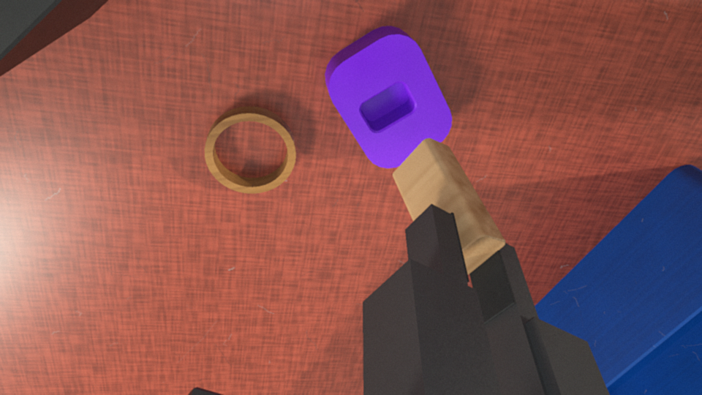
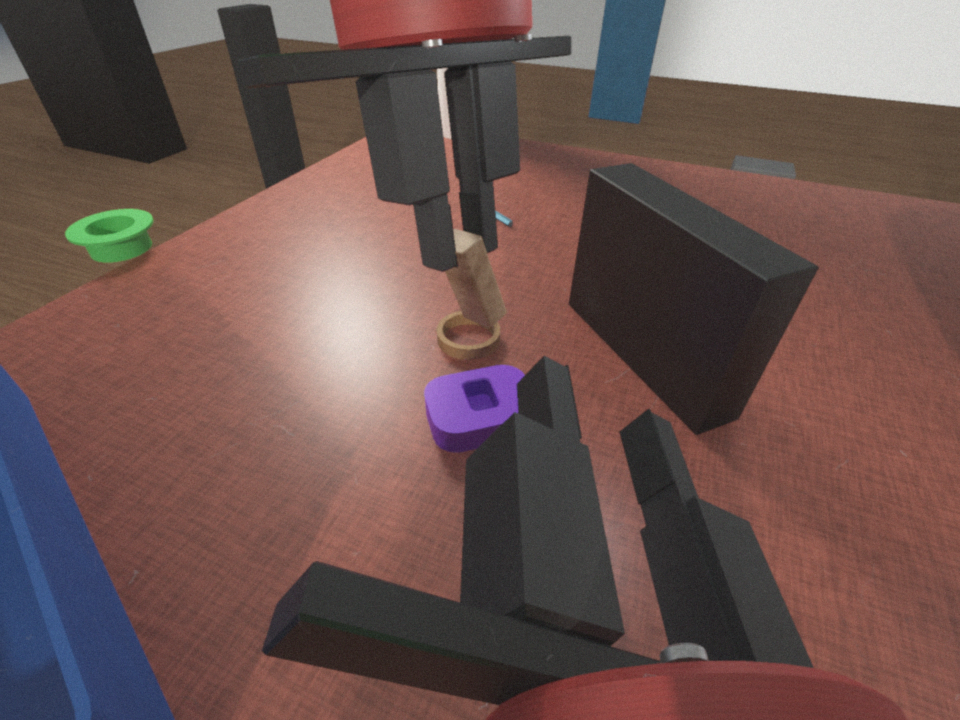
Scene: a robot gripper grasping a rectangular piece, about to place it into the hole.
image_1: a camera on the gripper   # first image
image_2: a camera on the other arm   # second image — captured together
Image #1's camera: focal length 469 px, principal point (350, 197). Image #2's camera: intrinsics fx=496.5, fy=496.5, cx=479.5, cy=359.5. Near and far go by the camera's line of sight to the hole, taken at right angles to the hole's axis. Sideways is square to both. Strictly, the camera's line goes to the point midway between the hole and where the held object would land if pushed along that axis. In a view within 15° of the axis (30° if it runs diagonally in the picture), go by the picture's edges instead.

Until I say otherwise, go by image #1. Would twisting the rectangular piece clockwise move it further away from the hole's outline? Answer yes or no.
No

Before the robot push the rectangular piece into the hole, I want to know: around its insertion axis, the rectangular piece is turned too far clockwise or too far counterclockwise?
Too far counterclockwise

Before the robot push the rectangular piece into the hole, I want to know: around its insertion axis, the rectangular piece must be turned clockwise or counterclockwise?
Clockwise

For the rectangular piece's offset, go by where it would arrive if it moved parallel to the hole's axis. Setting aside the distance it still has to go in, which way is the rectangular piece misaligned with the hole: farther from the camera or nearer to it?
Nearer

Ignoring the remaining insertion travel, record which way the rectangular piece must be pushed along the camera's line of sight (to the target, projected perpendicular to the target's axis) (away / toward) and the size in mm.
Away, 0.9 mm

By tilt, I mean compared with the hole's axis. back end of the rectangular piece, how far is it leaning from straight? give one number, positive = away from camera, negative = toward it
+18°

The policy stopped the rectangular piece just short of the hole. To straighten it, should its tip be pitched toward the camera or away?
Its tip should be pitched away from the camera.

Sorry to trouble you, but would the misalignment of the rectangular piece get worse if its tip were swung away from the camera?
No
